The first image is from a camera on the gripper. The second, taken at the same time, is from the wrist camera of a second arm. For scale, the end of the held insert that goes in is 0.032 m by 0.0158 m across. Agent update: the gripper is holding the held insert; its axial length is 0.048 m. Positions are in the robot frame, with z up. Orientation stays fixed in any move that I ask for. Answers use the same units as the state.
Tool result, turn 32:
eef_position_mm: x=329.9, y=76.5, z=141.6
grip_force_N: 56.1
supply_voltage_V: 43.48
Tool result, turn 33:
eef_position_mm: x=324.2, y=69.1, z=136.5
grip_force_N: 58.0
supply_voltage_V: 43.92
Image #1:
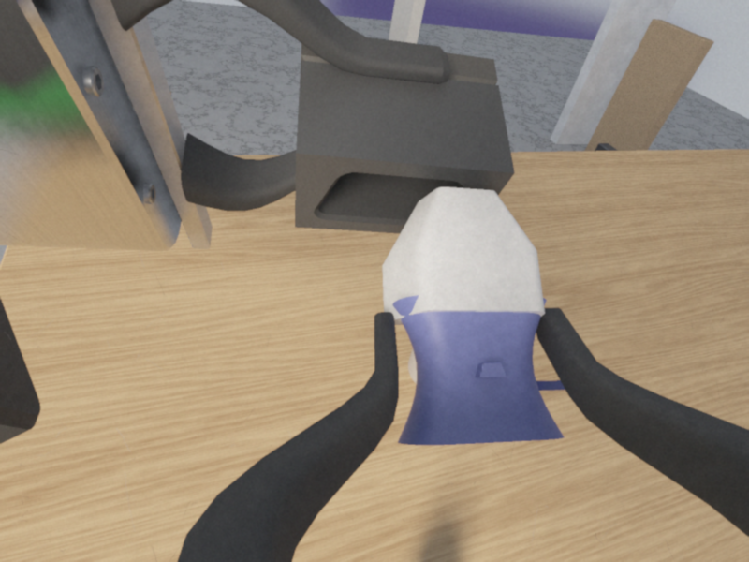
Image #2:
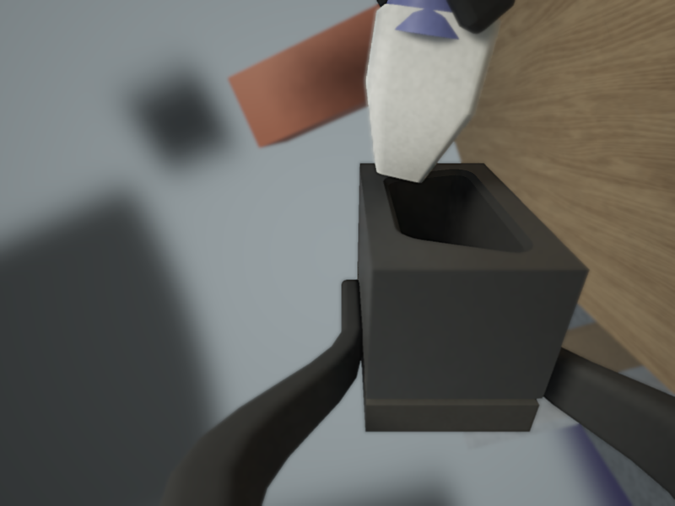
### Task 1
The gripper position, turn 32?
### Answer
x=329.9, y=76.5, z=141.6
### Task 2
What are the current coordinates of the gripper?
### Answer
x=324.2, y=69.1, z=136.5
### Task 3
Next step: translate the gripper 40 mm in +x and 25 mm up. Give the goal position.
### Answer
x=364.2, y=69.1, z=161.5
